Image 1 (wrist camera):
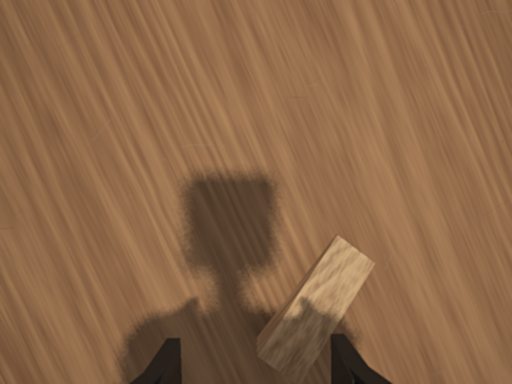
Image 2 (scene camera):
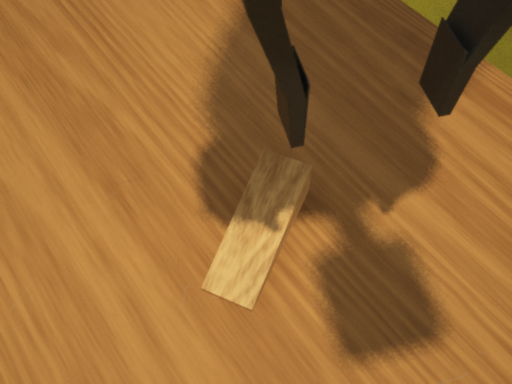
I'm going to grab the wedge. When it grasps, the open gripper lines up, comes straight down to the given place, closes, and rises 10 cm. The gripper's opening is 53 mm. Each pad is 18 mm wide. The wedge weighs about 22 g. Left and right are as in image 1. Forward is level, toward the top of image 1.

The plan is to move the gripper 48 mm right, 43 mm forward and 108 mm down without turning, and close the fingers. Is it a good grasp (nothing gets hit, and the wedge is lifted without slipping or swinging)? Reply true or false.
false

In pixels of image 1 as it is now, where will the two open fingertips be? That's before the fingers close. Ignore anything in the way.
(289, 210) and (375, 208)

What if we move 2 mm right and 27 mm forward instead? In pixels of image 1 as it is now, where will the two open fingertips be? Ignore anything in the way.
(185, 287) and (337, 283)

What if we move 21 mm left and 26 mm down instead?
(142, 333) and (269, 330)

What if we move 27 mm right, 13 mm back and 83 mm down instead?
(255, 314) and (349, 311)

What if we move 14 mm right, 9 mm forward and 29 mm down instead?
(226, 308) and (351, 305)
